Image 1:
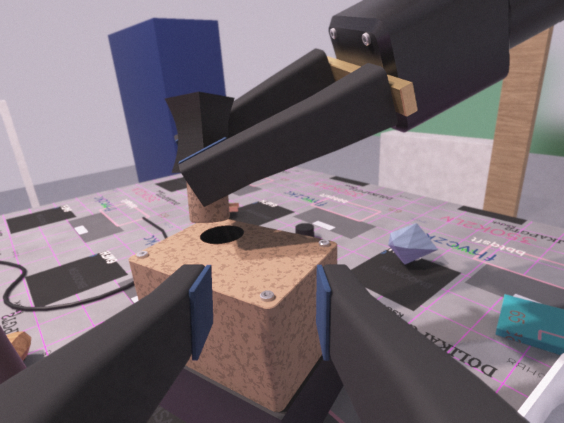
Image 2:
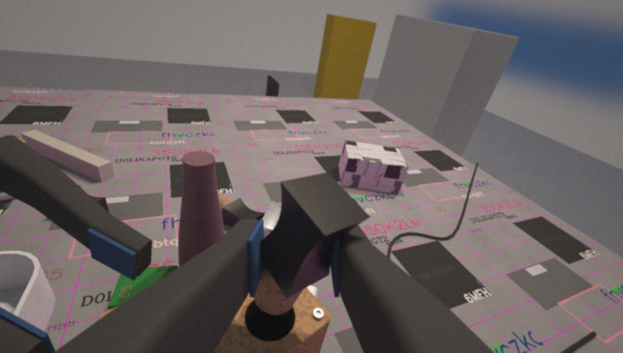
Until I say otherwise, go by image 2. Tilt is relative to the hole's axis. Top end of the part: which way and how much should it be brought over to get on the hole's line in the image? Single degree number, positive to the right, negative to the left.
-13°
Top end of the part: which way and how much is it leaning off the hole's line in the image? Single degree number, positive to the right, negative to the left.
13°
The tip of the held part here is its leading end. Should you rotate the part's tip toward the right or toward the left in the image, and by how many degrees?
Toward the right, 13°
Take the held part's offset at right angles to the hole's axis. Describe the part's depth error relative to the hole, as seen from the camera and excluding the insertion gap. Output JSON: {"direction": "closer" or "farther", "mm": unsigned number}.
{"direction": "farther", "mm": 5.0}
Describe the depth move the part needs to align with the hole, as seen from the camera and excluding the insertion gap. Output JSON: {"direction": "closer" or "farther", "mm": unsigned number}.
{"direction": "closer", "mm": 5.0}
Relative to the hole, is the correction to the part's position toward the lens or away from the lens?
Toward the lens
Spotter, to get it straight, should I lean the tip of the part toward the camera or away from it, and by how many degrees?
Toward the camera, 4°
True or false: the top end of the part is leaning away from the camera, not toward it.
False
